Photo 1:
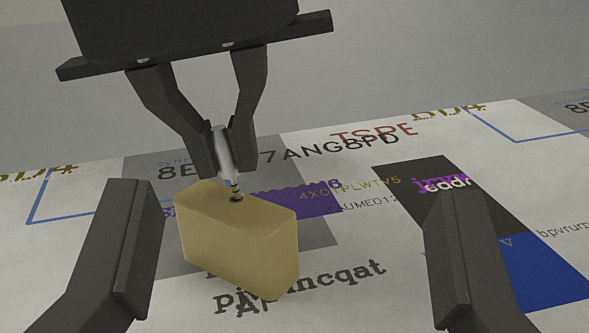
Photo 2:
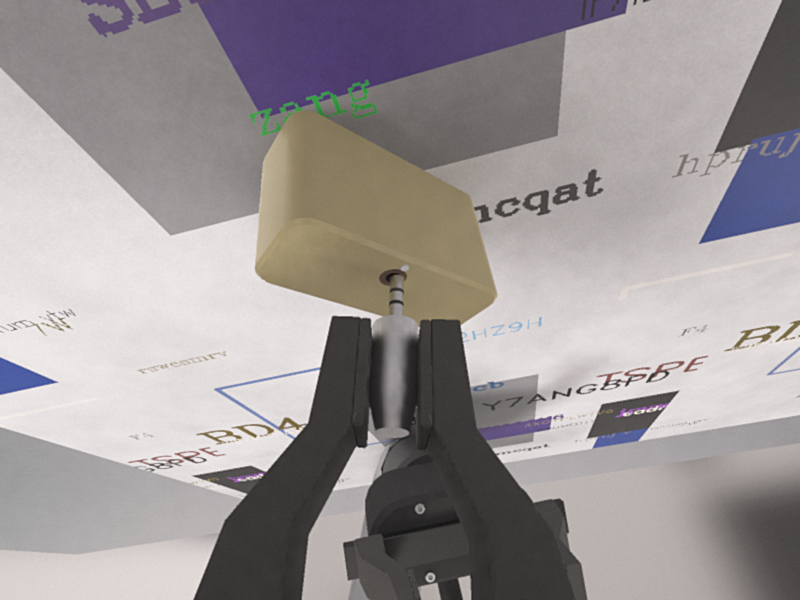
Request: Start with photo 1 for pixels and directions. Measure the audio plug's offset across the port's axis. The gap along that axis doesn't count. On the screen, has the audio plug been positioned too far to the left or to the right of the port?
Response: It has been positioned too far to the right.

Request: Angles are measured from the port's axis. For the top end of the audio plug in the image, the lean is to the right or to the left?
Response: left

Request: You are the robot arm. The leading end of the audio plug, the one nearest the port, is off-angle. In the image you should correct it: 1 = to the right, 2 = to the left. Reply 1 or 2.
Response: 2

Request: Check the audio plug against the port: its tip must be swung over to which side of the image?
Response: Left
